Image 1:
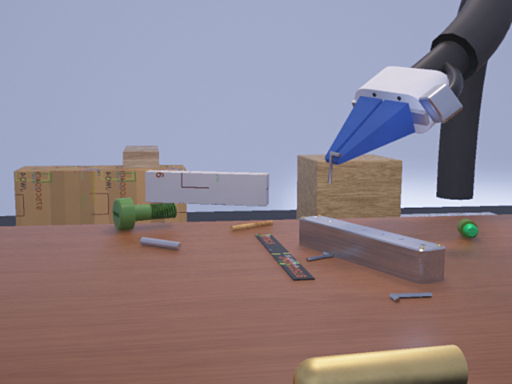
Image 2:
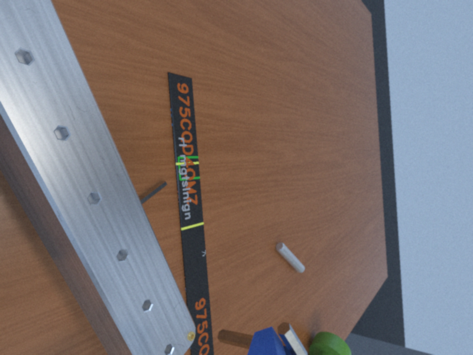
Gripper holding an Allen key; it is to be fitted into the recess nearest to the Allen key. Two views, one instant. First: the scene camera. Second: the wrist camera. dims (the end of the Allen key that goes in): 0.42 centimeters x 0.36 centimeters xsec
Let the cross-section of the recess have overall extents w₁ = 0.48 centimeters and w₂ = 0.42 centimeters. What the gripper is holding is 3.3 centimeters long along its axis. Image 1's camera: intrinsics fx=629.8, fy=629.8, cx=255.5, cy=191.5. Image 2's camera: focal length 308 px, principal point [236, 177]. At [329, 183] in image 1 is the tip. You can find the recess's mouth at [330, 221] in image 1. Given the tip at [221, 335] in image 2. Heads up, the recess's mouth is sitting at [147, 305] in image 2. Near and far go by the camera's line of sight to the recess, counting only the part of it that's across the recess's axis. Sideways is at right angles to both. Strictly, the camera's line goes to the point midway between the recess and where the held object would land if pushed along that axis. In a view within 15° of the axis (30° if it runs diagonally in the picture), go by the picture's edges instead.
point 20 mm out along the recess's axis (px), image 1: [331, 202]
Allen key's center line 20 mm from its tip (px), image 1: [331, 164]
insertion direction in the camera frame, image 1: [-0.01, 0.99, 0.13]
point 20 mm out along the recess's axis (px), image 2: [179, 316]
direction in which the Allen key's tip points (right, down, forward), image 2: [-0.76, 0.16, 0.63]
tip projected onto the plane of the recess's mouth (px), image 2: [150, 310]
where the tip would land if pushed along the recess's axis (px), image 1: [328, 220]

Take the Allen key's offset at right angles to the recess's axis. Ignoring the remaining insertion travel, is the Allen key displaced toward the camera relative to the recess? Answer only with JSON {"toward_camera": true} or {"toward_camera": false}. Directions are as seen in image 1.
{"toward_camera": false}

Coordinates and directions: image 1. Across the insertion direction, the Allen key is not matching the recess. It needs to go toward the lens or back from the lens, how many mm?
Toward the lens, 2.2 mm.

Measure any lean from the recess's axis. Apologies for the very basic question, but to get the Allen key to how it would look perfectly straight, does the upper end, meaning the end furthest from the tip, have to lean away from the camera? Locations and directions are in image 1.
Yes

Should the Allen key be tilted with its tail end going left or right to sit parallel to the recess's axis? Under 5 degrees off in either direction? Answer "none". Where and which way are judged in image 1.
none

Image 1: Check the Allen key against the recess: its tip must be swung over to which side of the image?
Right

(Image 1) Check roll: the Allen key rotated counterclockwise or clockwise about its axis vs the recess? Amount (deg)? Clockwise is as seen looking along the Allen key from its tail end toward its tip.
Hard to tell from this view: probably between 3 degrees counterclockwise and 32 degrees counterclockwise. A closer look or another angle would help.
